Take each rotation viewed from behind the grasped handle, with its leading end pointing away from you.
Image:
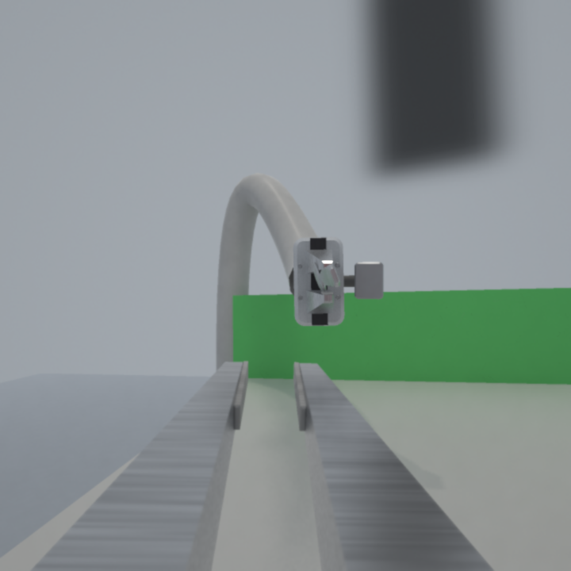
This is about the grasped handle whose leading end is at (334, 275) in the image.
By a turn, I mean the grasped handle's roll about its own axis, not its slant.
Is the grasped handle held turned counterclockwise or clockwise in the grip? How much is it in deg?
Clockwise, 19 degrees
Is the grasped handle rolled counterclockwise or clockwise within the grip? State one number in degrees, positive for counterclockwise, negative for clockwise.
-19
